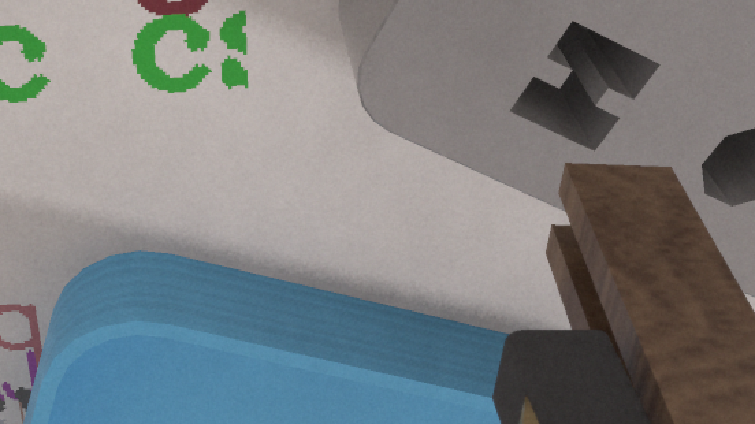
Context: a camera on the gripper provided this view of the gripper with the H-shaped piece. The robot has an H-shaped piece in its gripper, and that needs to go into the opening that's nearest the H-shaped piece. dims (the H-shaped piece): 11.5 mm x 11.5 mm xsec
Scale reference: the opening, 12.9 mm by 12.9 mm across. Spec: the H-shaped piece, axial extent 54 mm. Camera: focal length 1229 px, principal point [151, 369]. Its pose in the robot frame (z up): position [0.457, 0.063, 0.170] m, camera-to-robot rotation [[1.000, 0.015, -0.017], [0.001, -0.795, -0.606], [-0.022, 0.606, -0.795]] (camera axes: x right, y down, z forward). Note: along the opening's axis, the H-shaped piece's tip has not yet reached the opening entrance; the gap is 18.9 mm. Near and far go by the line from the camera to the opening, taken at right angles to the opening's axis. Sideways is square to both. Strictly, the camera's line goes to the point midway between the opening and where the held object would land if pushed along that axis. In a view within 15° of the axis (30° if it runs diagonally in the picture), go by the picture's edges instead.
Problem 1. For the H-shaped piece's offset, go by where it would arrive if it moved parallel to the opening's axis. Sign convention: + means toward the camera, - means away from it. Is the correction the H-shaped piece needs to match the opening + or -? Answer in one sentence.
The correction is +.

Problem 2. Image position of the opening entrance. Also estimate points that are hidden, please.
[583, 88]

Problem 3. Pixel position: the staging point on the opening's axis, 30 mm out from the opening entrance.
[658, 211]

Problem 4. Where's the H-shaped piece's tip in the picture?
[606, 211]

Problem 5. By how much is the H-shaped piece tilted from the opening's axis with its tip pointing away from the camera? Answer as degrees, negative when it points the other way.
+4

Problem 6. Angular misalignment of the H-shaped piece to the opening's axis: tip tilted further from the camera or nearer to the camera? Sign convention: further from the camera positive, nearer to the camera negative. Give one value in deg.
+4

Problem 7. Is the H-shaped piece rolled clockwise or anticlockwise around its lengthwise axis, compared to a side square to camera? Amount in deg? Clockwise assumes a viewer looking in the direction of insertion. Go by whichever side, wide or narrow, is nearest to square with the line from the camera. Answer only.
32° clockwise

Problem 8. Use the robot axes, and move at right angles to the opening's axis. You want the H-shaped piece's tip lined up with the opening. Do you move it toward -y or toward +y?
+y

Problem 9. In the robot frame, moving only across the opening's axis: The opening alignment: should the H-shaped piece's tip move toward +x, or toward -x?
+x

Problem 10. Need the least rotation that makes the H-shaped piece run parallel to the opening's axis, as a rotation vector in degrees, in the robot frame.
[2, 4, 0]

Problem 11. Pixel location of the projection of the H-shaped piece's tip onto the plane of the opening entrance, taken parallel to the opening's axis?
[565, 135]

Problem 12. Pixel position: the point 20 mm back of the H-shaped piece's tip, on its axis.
[649, 306]

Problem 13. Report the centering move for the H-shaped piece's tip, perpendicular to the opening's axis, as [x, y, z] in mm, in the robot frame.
[0.9, 6.3, 0.0]

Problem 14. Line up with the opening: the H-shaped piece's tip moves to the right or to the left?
right

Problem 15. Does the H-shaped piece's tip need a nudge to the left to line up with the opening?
no

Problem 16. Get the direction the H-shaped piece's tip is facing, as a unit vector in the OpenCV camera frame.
[0.09, -0.58, 0.81]

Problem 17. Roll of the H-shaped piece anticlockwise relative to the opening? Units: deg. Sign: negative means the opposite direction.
+25

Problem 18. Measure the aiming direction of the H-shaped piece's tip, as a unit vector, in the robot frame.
[0.06, -0.03, -1.00]

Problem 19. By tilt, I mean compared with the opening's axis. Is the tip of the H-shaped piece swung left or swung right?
It's swung right.

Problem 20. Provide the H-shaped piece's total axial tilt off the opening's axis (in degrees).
4
